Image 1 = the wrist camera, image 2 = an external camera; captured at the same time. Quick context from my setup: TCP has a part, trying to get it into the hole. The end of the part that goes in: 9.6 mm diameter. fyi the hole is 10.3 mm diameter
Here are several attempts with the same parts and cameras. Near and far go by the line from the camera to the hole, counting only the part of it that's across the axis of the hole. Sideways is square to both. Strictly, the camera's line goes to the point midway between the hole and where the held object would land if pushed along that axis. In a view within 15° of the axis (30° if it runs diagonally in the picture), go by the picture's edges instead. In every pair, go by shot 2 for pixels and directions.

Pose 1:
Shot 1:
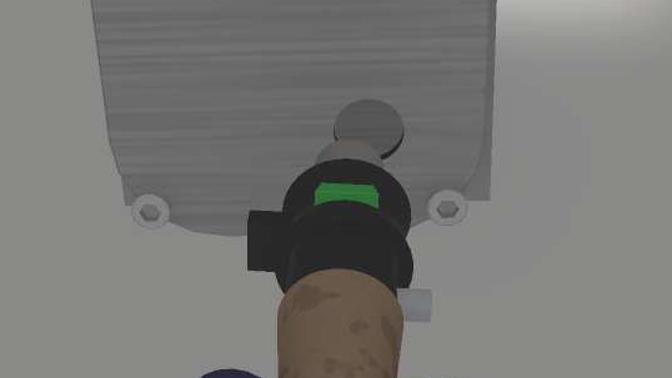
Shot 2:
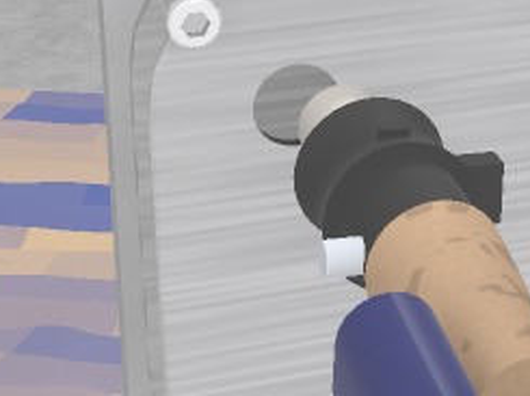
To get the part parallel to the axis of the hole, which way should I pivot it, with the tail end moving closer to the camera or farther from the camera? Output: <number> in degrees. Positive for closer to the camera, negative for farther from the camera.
0
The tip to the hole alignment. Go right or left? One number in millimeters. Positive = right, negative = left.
-3.0
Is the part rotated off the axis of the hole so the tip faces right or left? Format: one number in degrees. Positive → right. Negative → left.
-1
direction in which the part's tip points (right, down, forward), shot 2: [-0.38, -0.27, 0.88]

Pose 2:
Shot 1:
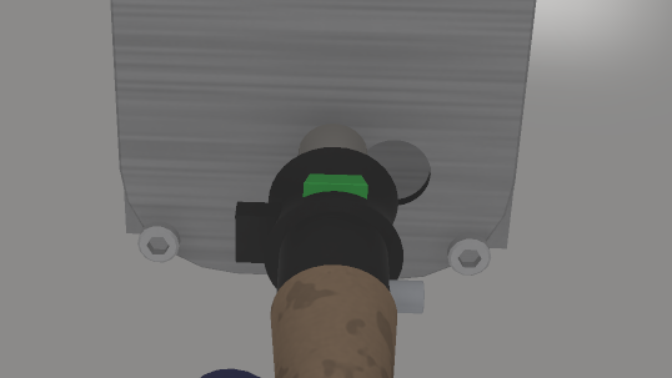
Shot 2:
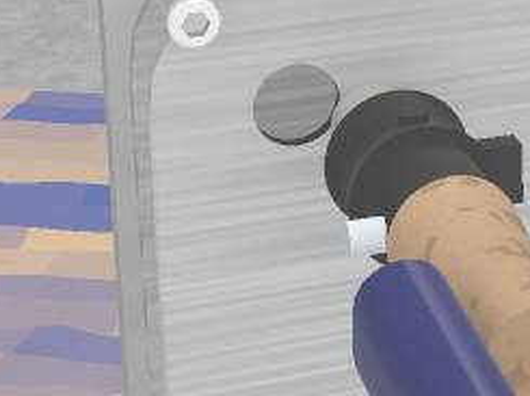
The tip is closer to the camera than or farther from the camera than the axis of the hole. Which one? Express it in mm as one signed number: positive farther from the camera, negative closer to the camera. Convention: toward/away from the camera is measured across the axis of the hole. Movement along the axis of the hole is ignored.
6.7
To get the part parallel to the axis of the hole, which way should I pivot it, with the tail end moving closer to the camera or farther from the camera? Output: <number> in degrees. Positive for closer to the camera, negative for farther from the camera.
-4
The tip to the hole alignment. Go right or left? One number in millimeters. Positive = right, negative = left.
-6.2
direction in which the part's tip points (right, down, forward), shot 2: [-0.34, -0.22, 0.91]

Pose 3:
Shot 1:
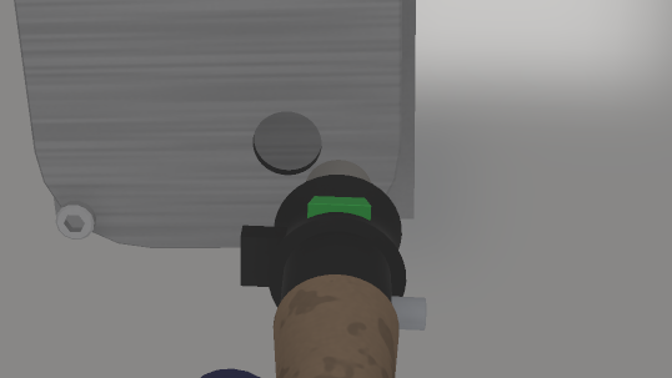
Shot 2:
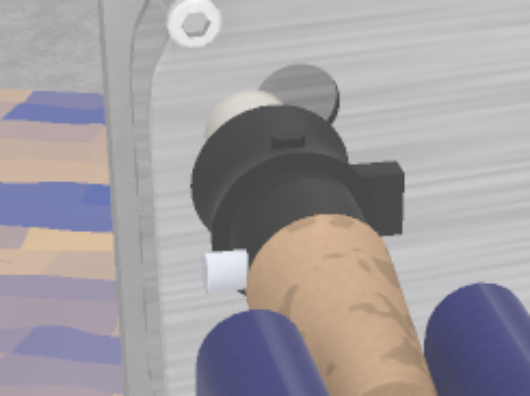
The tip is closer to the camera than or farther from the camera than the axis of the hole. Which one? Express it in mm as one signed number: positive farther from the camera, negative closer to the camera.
-5.6
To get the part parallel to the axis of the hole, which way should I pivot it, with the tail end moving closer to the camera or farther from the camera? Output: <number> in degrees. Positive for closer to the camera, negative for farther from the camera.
0
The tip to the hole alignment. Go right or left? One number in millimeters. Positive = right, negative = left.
6.1
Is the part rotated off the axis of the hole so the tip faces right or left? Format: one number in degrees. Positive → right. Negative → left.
1
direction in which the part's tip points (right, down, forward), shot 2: [-0.35, -0.29, 0.89]

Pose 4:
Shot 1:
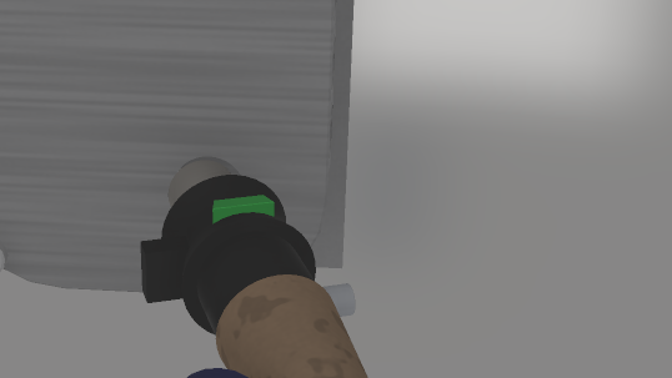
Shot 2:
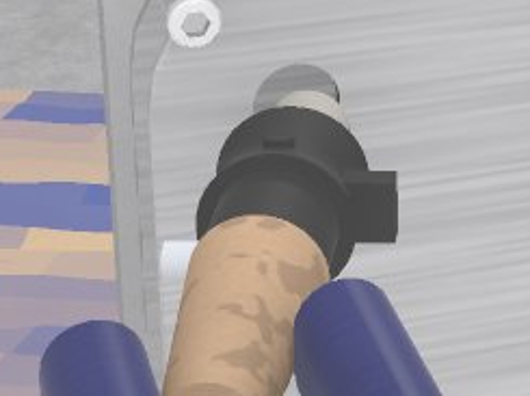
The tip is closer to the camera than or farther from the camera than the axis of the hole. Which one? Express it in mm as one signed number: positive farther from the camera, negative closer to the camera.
1.6
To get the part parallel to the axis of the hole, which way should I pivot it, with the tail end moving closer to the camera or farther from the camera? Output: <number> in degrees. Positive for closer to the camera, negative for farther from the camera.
-10
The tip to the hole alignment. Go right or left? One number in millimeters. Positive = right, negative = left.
0.0
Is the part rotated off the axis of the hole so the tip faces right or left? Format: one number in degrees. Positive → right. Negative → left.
18
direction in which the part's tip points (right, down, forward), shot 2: [-0.01, -0.29, 0.96]
